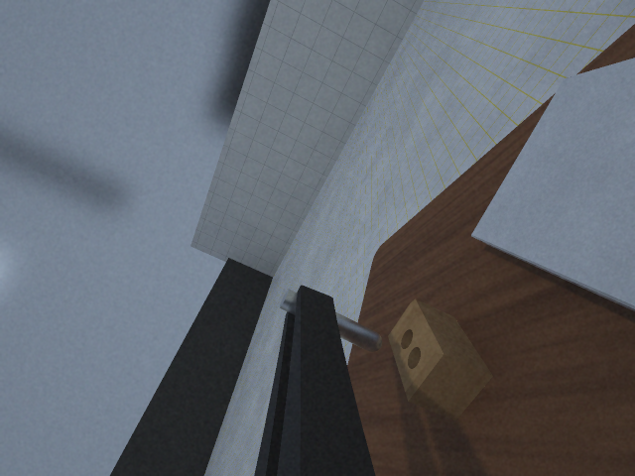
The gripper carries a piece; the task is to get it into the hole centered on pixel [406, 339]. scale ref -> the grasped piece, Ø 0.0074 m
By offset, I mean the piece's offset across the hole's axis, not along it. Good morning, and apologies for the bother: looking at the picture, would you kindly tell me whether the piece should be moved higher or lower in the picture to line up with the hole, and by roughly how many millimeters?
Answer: Higher, by 6 mm

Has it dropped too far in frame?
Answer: Yes

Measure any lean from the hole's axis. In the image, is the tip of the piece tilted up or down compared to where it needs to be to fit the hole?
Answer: down

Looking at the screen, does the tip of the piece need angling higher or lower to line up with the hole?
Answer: Higher

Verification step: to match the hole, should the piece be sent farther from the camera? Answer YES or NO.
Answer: YES

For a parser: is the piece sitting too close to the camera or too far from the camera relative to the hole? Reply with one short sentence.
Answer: It is too close to the camera.

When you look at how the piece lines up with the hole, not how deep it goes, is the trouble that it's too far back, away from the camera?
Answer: No
